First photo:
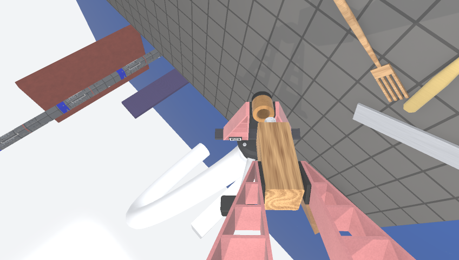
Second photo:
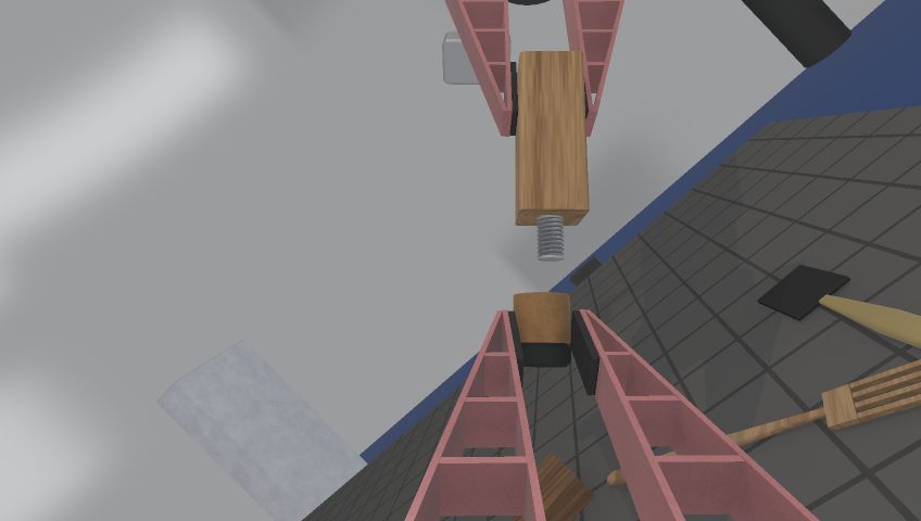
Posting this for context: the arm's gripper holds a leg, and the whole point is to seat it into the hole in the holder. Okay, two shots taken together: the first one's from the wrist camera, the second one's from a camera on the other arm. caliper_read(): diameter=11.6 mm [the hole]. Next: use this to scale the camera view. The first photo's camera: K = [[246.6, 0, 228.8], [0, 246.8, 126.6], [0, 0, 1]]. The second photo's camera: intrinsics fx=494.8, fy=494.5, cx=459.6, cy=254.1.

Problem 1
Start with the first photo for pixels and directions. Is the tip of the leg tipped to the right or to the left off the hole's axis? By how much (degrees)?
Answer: 0 degrees
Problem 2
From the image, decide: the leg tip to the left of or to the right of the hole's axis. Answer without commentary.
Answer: right
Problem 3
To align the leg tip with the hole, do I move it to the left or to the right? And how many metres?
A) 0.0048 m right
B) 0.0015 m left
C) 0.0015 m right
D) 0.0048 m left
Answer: D
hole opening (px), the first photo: [263, 114]
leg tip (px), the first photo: [270, 121]
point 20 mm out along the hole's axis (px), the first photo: [265, 129]
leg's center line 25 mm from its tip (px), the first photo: [273, 141]
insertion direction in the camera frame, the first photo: [0.02, -0.66, 0.75]
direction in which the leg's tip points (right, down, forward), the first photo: [0.02, -0.66, 0.75]
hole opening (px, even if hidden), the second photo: [541, 294]
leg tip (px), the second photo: [550, 259]
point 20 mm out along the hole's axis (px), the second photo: [540, 239]
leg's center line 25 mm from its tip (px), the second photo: [549, 193]
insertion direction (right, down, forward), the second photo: [-0.02, 0.98, -0.18]
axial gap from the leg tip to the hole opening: 0.0134 m
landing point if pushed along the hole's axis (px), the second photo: [551, 296]
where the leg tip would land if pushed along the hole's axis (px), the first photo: [268, 111]
